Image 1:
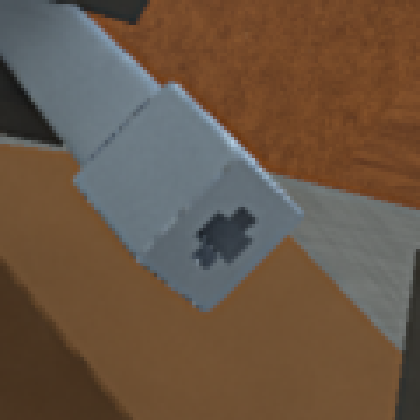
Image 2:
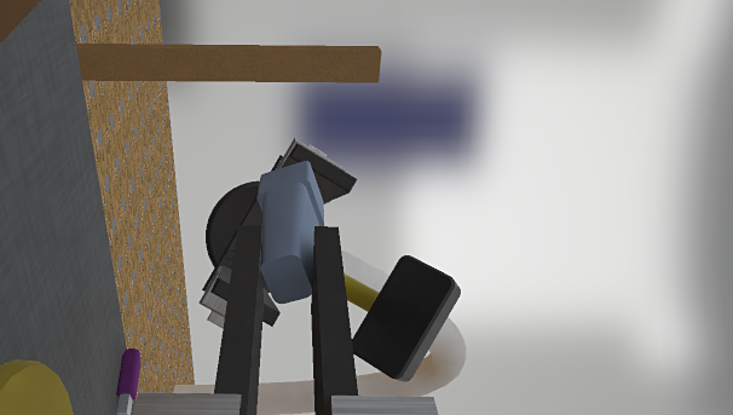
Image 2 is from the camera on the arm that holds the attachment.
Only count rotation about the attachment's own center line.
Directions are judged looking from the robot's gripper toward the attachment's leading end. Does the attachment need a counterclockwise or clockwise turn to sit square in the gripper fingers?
clockwise

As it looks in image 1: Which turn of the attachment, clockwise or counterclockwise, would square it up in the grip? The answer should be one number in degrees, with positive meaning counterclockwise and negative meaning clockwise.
20

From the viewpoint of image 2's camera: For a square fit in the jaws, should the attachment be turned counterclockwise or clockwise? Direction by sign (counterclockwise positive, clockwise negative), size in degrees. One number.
-20
